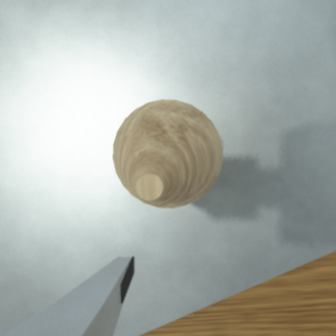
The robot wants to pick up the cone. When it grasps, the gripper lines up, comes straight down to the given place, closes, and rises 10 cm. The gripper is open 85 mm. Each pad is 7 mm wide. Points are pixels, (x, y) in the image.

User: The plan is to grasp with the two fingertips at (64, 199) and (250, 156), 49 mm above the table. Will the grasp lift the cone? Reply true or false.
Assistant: true
